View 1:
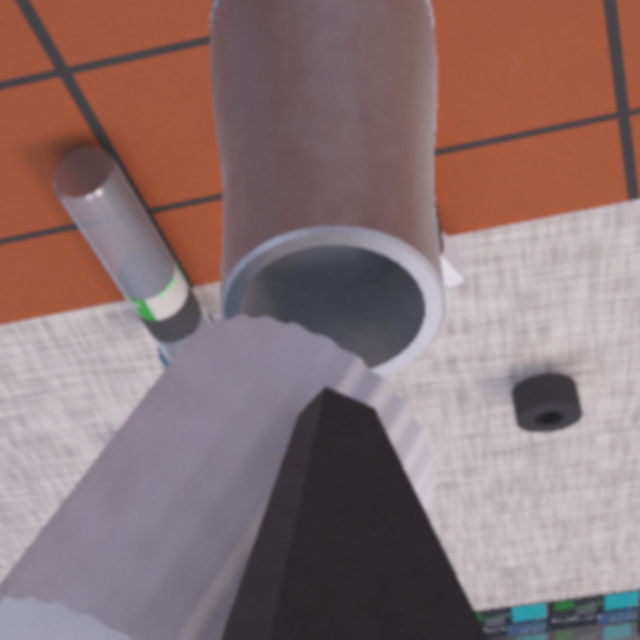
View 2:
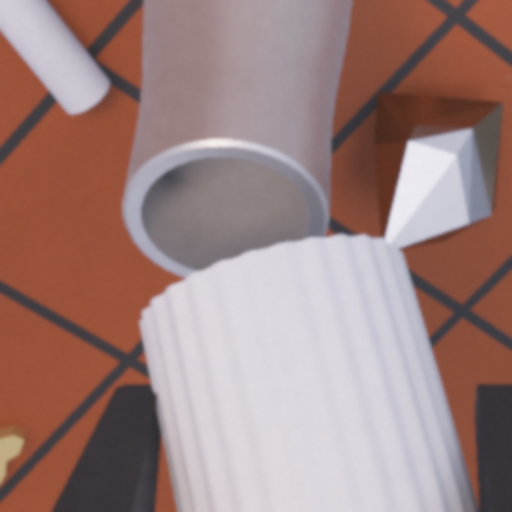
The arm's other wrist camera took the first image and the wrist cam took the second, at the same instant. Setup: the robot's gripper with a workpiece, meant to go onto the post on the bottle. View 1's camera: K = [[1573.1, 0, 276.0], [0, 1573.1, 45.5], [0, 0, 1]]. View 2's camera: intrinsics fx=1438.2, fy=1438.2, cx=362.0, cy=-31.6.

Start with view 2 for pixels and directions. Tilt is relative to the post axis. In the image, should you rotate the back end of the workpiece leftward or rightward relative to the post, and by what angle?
Leftward, 18°
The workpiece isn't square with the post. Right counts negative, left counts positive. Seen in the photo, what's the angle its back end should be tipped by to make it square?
18°
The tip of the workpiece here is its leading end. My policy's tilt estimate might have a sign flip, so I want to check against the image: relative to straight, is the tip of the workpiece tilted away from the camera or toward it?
The tip is tilted toward the camera.
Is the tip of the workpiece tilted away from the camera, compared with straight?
No
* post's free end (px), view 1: [333, 312]
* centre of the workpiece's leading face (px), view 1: [303, 426]
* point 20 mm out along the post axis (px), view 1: [340, 490]
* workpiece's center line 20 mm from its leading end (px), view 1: [188, 602]
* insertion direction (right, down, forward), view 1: [0.00, -0.59, 0.81]
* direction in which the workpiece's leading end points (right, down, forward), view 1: [0.47, -0.53, 0.70]
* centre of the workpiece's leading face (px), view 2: [273, 291]
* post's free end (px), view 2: [225, 218]
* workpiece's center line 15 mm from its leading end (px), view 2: [312, 447]
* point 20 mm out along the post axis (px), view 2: [208, 381]
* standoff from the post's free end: 9.6 mm
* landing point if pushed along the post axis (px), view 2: [278, 218]
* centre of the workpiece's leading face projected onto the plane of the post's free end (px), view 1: [302, 346]
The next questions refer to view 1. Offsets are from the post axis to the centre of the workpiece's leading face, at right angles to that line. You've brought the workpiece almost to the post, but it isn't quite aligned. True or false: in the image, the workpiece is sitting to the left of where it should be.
True
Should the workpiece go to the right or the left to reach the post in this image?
The right
